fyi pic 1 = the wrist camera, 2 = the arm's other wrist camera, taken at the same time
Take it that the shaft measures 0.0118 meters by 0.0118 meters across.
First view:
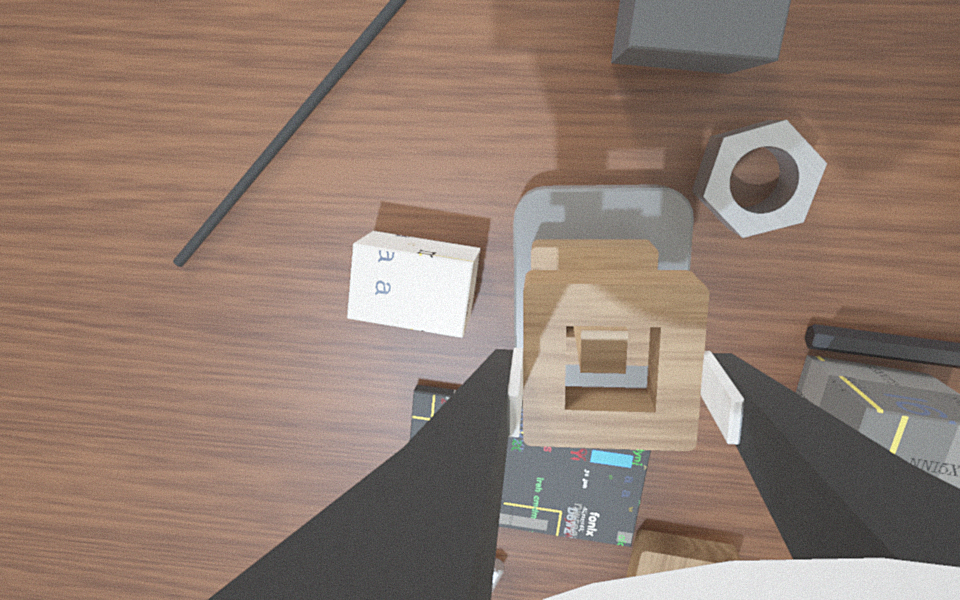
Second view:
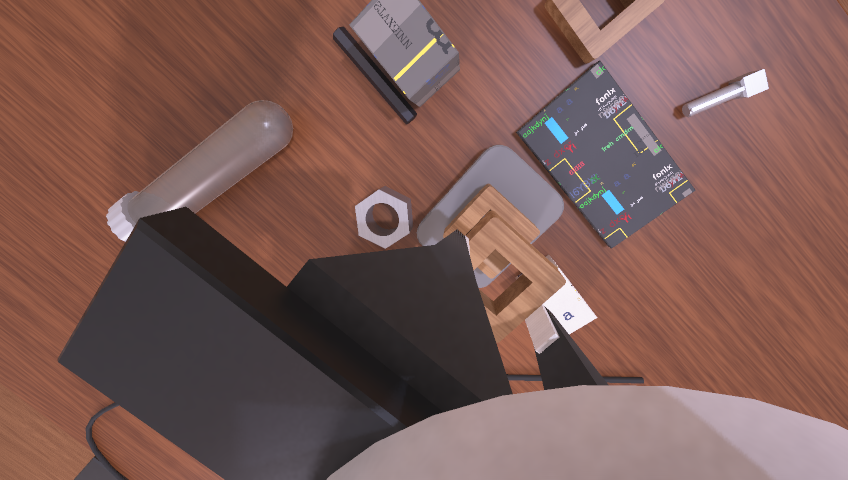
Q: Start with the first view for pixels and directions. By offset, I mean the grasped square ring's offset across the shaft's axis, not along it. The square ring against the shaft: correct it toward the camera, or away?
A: away
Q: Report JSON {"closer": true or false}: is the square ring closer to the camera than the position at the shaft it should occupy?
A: {"closer": true}
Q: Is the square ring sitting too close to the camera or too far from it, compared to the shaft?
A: Too close
